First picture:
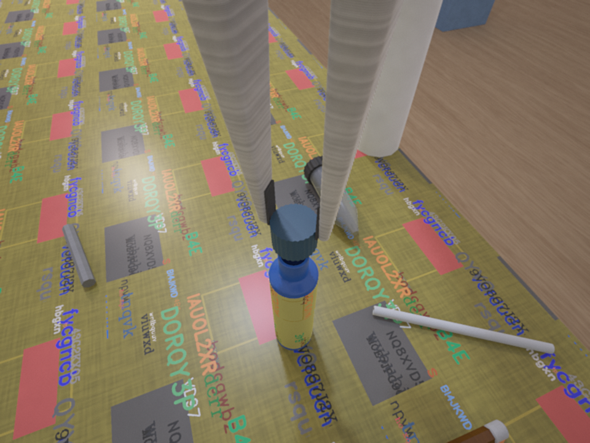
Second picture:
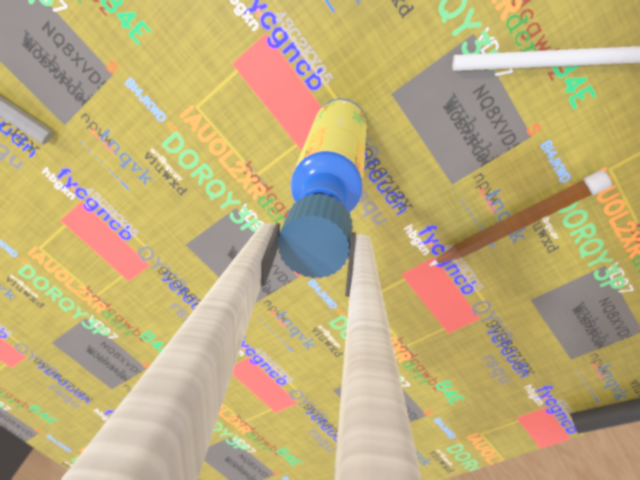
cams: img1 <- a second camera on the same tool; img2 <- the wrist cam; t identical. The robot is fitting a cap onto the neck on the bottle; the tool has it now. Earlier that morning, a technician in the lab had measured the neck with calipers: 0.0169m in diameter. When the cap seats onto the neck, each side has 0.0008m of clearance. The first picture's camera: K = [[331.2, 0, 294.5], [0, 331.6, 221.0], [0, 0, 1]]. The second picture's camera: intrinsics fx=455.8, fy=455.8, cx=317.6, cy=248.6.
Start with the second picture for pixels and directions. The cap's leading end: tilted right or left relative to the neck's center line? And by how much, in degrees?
1° right
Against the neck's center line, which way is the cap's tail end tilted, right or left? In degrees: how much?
1° left
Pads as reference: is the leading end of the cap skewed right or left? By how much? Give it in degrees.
1° right
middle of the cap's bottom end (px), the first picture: [294, 241]
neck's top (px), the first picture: [293, 254]
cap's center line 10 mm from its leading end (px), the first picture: [294, 229]
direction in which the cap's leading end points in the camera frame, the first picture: [0.02, 0.64, 0.77]
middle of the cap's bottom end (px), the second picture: [319, 224]
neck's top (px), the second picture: [321, 209]
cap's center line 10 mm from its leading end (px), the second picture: [315, 239]
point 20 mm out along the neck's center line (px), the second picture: [314, 237]
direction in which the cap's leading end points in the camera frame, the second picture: [0.13, -0.51, 0.85]
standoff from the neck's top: 11 mm
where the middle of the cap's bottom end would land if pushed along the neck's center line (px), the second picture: [322, 209]
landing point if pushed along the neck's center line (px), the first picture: [294, 254]
